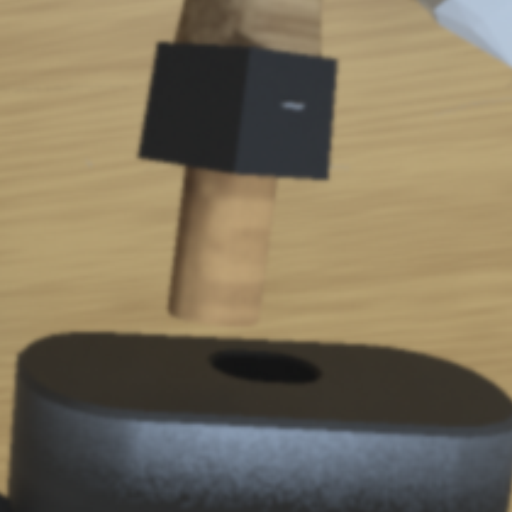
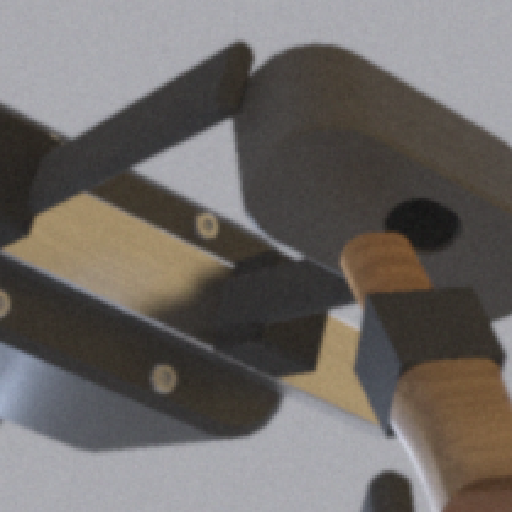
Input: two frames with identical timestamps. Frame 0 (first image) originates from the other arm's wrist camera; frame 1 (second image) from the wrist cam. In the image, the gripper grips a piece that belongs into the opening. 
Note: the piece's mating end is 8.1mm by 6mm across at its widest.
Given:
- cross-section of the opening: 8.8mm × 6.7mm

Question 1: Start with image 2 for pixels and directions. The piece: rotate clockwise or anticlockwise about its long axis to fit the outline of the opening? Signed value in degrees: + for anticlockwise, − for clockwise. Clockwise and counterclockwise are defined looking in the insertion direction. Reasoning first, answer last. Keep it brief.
Across its tip, its midline runs from (341, 255) to (407, 251)
Matched to the opening, that would run from (348, 240) to (399, 265)
So it's rolled about 32° anticlockwise
Answer: -32
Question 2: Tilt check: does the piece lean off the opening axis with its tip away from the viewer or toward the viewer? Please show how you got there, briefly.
If it were straight, the piece would be seen about 44° from end-on
It's seen about 43° from end-on
Its rear end leans 44 - 43 = 1° toward the viewer, so its tip points away from the viewer
Answer: Away
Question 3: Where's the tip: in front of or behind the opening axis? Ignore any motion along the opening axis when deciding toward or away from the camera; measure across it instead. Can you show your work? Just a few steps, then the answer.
Image 2: tip at (374, 253), opening at (422, 226)
Image 1: tip at (212, 318), opening at (264, 366)
Let g be the gap along the axis, d the offset away from image 2's camera, and s the offset to the right in image 2
s ≈ -5.9 mm
In image 2 it looks 1.5 mm out along the axis: 0.69 g + 0.72 d + 0.02 s = 1.5
In image 1 it looks 3.2 mm out along the axis: 0.94 g - 0.11 d + 0.32 s = 3.2
Solving: g = 5.1 mm, d = -2.6 mm
Answer: In front
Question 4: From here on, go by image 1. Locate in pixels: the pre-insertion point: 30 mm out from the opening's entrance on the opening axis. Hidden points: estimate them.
(303, 20)
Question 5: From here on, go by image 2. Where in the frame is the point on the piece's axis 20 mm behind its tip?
(436, 379)
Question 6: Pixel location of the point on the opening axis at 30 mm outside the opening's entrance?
(484, 435)
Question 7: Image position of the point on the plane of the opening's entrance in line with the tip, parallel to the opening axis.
(367, 222)
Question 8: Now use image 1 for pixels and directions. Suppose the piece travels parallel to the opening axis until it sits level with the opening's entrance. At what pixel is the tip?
(206, 376)
